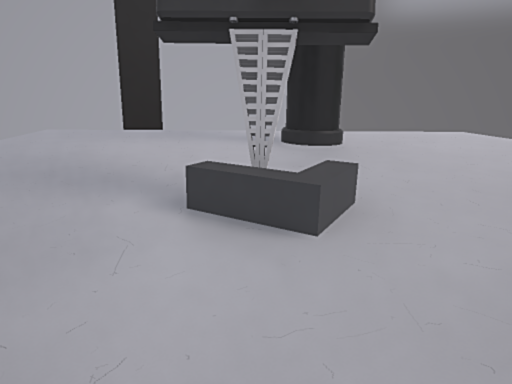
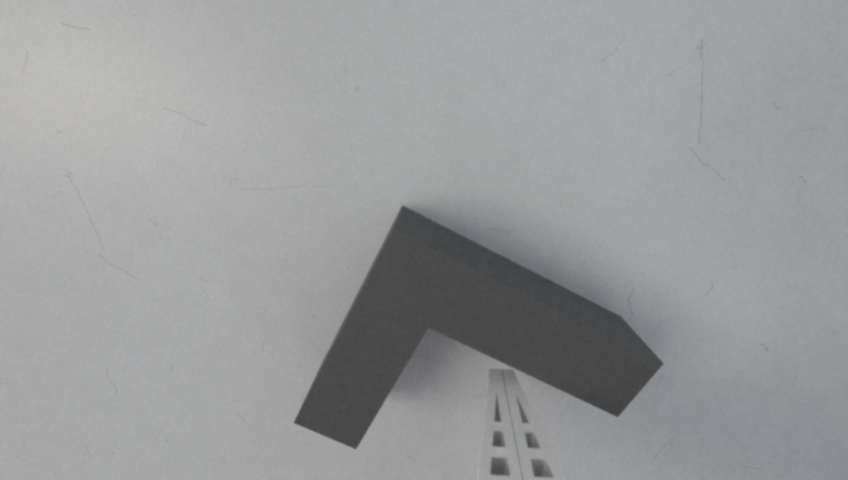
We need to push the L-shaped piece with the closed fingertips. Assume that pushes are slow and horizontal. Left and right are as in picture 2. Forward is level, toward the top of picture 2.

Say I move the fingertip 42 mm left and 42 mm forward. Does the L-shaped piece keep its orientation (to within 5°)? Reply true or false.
false
